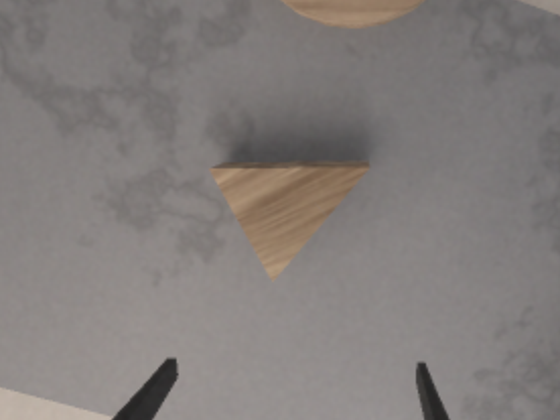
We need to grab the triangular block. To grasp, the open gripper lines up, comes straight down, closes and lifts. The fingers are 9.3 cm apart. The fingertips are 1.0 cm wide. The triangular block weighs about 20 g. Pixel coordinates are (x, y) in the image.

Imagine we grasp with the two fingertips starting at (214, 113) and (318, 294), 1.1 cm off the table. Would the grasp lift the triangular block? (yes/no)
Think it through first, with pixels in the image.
Way in: clear.
The fingers overlap it by 0.9 cm from their tips.
Width at the pads: 4.9 cm
Once gripped, the pads press on it about 25° from head-on.
Weight: about 20 g
Center of mass: (287, 202), 0.8 cm horizontally from the middle of where it's gripped
The pads can hold that.
Answer: yes
